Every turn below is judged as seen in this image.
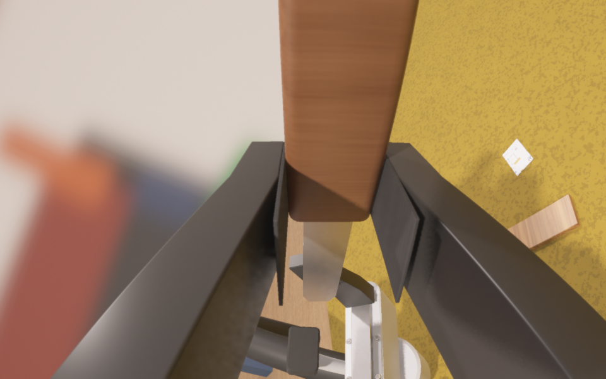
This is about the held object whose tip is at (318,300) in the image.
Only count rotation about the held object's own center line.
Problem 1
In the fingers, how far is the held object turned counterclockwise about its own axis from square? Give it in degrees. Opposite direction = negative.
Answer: 0.0
